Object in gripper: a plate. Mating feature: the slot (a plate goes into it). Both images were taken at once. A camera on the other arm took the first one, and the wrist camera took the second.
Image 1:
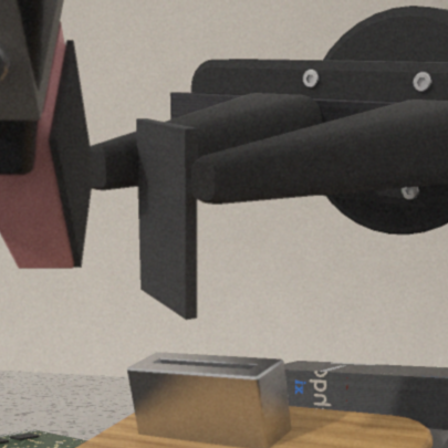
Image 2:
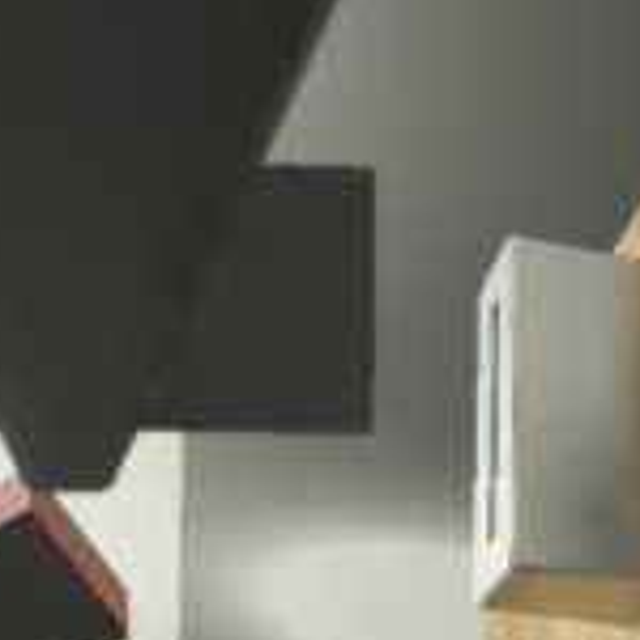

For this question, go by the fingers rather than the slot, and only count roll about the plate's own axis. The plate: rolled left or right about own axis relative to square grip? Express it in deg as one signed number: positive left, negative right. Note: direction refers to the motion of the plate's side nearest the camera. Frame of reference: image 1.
31
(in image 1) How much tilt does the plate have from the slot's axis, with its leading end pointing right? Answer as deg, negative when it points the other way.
-8
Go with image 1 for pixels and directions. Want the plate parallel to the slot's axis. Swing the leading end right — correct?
Yes
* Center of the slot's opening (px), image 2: [493, 416]
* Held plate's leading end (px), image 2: [372, 300]
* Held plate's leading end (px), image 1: [167, 303]
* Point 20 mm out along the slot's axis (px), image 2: [274, 383]
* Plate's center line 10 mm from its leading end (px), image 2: [263, 298]
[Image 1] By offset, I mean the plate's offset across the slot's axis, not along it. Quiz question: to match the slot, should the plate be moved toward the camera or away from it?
Toward it
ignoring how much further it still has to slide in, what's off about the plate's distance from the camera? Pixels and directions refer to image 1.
it's too far
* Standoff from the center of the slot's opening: 12 mm
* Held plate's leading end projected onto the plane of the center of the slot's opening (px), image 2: [501, 321]
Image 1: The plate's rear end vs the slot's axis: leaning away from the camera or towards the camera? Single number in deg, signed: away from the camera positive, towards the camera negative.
-4
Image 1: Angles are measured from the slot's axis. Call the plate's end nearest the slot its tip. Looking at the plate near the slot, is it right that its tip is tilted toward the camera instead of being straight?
No
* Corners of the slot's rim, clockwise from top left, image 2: [498, 294], [495, 535], [486, 547], [489, 310]
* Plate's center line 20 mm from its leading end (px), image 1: [166, 208]
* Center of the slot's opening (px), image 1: [202, 363]
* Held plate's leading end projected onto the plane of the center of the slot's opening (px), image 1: [176, 357]
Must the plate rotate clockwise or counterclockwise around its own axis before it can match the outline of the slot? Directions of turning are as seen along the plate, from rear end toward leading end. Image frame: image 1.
Counterclockwise
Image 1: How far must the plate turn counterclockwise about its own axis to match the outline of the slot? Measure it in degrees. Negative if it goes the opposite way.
31
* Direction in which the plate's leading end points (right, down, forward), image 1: [-0.01, 0.92, 0.40]
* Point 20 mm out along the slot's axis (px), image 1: [188, 269]
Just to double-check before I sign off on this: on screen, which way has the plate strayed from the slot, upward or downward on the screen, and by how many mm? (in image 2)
Upward, 9 mm
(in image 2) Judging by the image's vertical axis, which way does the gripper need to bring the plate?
Down
